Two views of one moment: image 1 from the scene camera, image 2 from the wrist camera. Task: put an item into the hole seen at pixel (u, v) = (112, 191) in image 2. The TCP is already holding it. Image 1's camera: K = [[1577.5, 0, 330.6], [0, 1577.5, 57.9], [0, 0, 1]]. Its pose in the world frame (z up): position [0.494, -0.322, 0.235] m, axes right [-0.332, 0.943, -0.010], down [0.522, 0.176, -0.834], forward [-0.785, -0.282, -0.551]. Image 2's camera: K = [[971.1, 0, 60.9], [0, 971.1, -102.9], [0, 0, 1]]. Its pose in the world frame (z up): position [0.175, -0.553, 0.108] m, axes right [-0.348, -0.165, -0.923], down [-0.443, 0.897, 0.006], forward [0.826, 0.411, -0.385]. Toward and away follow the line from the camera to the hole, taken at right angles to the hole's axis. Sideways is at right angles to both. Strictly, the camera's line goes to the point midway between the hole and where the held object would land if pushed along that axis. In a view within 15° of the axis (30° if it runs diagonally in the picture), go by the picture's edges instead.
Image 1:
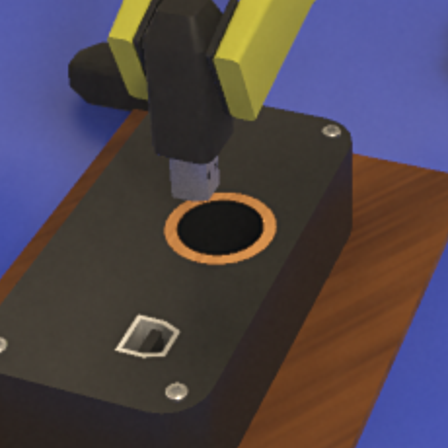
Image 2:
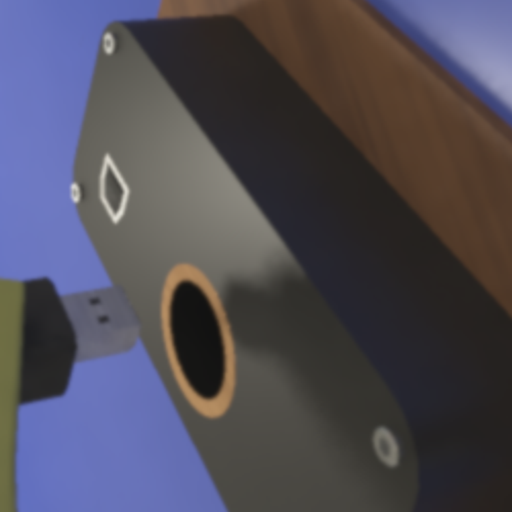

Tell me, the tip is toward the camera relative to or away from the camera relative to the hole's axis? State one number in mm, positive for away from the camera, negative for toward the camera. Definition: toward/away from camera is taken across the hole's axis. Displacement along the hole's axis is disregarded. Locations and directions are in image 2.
-22.8

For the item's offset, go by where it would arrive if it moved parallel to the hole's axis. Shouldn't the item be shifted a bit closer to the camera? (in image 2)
No

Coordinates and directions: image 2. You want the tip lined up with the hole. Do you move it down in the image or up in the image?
up
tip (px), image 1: (197, 189)
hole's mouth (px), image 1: (149, 338)
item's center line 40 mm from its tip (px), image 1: (185, 19)
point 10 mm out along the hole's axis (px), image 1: (145, 298)
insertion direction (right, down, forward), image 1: [0.01, 0.83, 0.55]
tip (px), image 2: (127, 320)
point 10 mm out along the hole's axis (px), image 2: (64, 197)
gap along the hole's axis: 11.5 mm
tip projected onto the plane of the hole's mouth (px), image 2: (190, 308)
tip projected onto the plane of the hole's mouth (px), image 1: (200, 234)
